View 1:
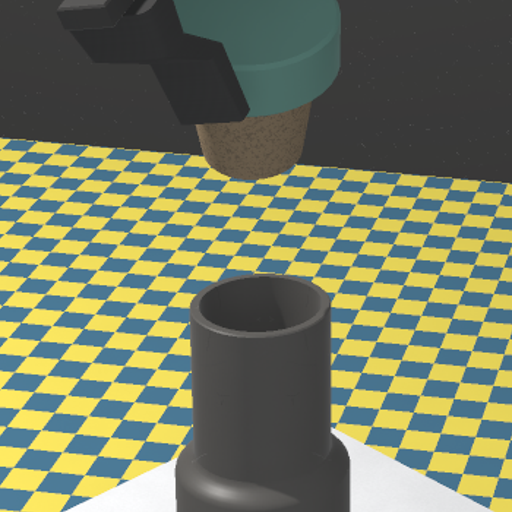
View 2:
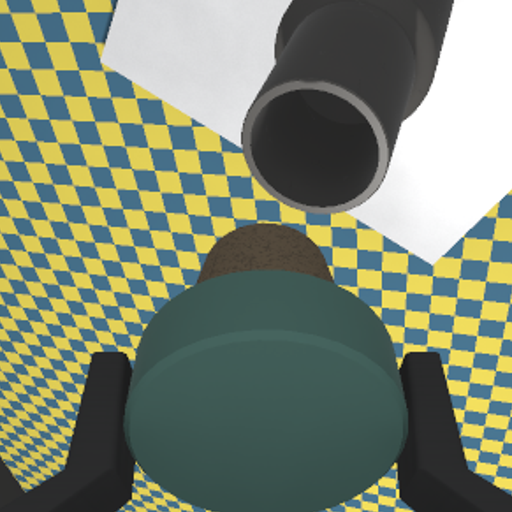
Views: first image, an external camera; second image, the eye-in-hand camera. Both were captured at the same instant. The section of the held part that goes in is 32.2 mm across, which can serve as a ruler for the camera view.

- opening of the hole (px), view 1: [260, 303]
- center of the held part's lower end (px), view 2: [265, 276]

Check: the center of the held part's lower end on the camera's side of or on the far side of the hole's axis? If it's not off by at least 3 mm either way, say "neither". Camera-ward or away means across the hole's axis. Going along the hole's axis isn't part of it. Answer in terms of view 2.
neither

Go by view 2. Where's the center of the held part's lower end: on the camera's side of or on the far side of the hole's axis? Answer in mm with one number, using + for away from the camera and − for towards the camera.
1
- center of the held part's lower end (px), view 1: [252, 147]
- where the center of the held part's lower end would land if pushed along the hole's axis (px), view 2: [316, 156]

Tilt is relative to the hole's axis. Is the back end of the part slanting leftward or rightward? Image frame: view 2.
It slants rightward.
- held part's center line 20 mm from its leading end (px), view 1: [250, 87]
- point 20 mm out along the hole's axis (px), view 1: [259, 235]
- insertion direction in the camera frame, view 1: [-0.05, 0.94, 0.35]
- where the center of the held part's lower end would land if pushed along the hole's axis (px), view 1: [255, 304]
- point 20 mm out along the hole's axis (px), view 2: [292, 199]

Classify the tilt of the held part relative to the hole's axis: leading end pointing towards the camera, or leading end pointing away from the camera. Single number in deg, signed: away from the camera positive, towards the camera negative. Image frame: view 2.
11

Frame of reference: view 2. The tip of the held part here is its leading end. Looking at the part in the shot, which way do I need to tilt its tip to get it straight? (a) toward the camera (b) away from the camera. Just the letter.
a
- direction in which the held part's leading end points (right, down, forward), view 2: [0.00, -0.68, 0.74]
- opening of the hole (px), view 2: [313, 152]
